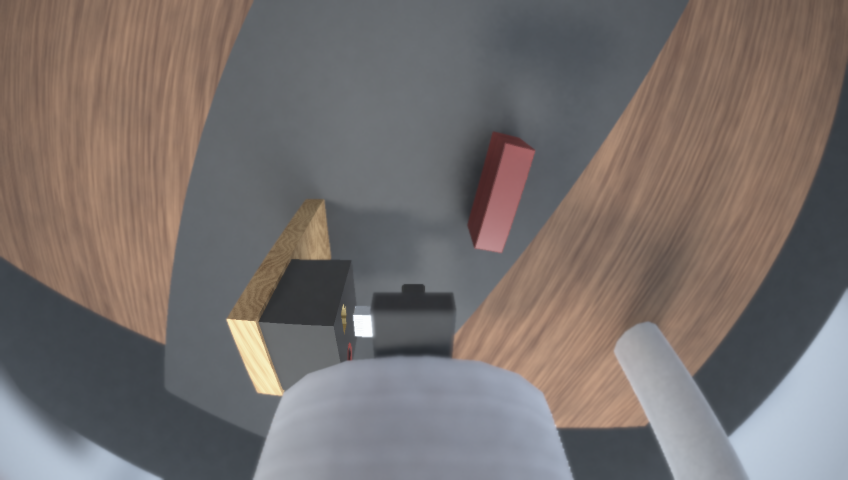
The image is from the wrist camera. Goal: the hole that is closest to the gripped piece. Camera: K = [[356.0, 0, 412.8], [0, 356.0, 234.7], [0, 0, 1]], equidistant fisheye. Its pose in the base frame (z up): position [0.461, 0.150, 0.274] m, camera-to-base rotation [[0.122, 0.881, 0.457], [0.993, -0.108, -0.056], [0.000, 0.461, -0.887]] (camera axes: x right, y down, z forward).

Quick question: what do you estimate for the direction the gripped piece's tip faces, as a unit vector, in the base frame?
[-0.14, -0.99, 0.00]
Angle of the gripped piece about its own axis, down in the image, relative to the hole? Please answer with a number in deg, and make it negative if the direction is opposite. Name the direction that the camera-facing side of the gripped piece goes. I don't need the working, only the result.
-3
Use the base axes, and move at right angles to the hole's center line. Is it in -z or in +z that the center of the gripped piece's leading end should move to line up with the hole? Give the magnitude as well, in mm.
1.2 mm -z
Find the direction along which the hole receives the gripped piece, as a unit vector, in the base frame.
[-0.12, -0.99, 0.00]
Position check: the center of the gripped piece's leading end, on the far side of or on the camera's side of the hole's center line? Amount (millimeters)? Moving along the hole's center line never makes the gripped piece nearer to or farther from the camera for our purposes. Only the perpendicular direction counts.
Hard to tell from this view: probably between 7.0 mm to the camera's side and 3.0 mm to the far side. A closer look or another angle would help.
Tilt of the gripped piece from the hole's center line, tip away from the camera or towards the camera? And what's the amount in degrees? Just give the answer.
1° towards
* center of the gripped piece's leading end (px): (355, 320)
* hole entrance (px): (343, 319)
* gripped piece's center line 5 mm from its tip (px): (366, 321)
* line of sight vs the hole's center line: 79°
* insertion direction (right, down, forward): [-1.00, 0.00, 0.00]
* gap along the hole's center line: 5.2 mm
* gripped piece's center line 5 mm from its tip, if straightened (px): (366, 321)
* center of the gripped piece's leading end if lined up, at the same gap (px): (355, 319)
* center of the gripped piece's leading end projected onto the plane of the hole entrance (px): (343, 320)
